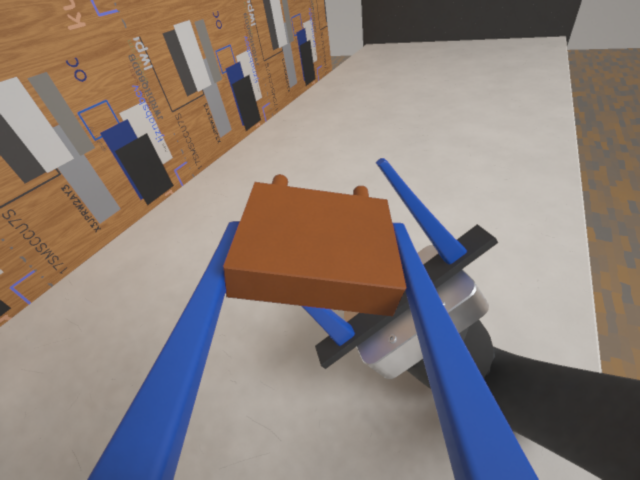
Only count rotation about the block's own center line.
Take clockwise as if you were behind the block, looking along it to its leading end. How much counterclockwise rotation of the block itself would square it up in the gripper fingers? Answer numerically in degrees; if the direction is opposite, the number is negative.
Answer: 6.8

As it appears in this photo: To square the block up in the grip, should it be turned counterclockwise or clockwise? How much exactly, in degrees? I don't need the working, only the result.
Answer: Counterclockwise, 6.8°

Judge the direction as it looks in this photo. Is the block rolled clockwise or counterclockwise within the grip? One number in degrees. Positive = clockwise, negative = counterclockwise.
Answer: 6.8

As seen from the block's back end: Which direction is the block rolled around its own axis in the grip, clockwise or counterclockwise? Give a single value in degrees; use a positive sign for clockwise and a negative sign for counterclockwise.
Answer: 6.8
